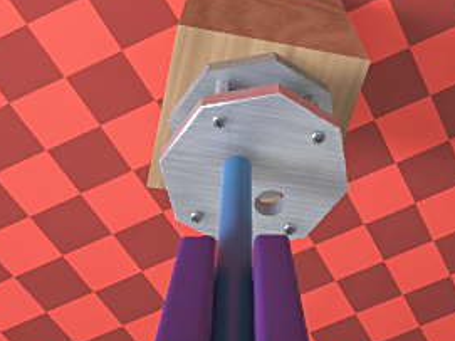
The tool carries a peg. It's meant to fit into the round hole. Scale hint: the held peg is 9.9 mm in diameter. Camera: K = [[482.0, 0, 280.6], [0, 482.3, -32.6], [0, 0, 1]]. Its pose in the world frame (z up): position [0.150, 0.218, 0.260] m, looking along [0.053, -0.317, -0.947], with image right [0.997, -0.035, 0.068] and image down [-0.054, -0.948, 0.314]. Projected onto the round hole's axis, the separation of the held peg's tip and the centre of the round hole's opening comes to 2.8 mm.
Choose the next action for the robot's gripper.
Shift the peg 11.5 mm right and 18.9 mm away from the camera. Then slide it straight in.
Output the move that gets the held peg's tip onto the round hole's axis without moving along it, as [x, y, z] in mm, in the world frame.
[10.8, -19.3, 0.0]
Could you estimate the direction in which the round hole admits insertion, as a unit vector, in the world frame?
[0.00, 0.00, -1.00]
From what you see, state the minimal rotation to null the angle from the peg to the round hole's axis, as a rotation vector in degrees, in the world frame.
[0, 0, 0]
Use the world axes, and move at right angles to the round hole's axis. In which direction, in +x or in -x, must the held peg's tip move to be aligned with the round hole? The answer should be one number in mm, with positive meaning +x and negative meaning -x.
10.8
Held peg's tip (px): (237, 167)
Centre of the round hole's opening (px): (270, 203)
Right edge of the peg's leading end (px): (251, 167)
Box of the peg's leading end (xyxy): [222, 155, 251, 179]
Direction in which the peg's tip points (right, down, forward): [-0.07, -0.31, 0.95]
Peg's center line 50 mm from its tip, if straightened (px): (233, 311)
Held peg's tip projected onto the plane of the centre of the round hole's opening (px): (237, 161)
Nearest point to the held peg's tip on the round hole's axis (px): (270, 209)
